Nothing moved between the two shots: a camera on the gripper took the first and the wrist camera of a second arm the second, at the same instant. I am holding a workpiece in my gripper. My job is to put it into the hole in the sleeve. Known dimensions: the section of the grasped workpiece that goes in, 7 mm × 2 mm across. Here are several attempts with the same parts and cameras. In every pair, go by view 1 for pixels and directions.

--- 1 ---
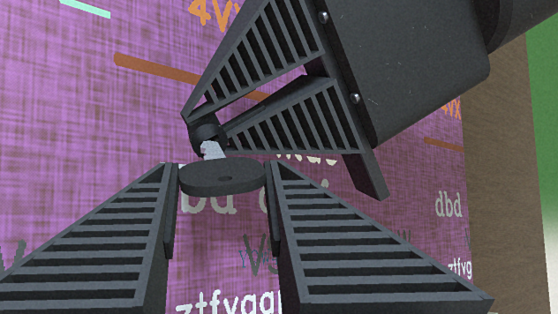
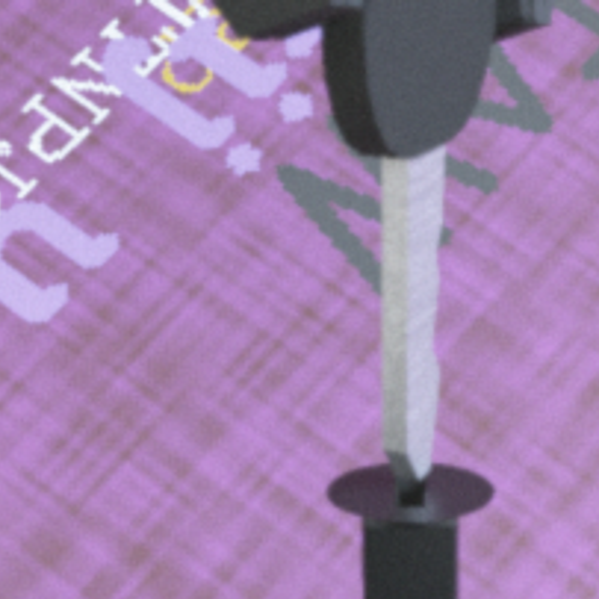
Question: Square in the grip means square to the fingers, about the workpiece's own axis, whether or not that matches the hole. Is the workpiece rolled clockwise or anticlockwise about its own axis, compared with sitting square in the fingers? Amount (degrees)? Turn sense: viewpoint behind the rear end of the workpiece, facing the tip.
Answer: 3° anticlockwise
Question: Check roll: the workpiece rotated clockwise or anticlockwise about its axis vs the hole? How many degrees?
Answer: 22° clockwise
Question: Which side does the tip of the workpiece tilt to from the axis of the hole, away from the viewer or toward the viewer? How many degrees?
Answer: 1° away
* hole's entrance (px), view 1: (209, 141)
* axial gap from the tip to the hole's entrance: 1 mm

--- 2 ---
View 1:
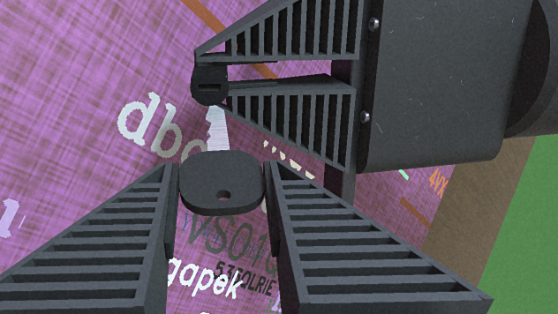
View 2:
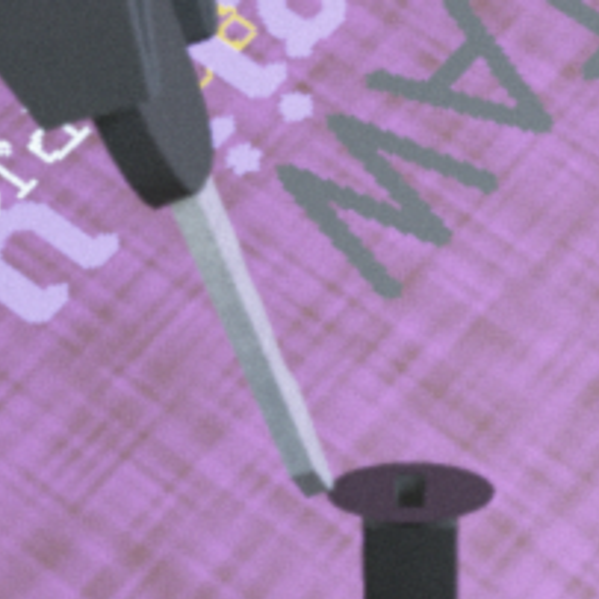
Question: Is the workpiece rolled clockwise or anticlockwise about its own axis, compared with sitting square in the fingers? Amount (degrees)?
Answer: 1° clockwise
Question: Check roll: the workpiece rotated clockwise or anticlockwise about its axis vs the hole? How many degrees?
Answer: 0°
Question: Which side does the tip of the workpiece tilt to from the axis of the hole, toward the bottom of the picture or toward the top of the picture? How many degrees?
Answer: 20° up
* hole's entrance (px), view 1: (209, 87)
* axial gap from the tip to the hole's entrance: 1 mm
